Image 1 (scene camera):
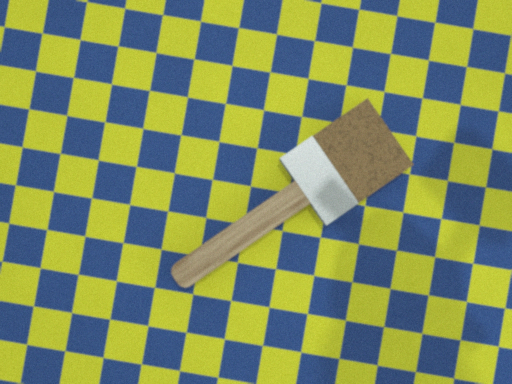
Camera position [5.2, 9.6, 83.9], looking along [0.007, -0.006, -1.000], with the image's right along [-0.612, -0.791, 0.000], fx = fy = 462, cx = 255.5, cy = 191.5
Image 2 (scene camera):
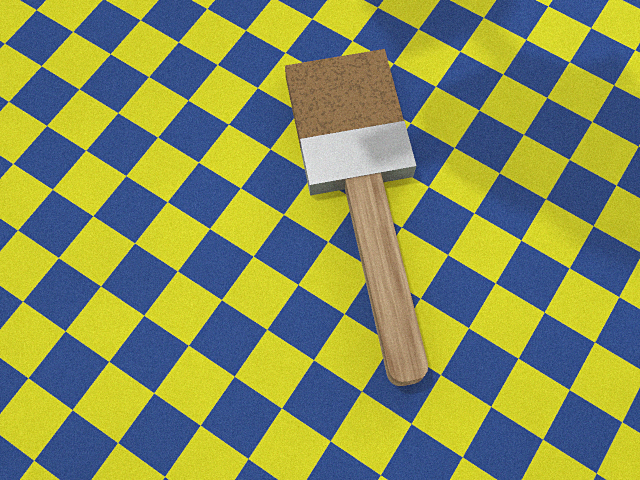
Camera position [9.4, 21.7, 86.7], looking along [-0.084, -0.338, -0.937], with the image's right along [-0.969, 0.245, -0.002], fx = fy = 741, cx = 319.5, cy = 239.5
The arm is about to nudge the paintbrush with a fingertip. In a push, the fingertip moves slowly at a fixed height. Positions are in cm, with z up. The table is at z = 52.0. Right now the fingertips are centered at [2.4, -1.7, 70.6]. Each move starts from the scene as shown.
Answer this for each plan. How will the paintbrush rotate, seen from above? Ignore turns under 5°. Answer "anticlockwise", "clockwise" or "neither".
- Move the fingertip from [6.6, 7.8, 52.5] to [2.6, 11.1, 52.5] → anticlockwise
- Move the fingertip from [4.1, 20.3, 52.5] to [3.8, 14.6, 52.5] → neither
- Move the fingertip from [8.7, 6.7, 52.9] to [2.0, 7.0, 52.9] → anticlockwise
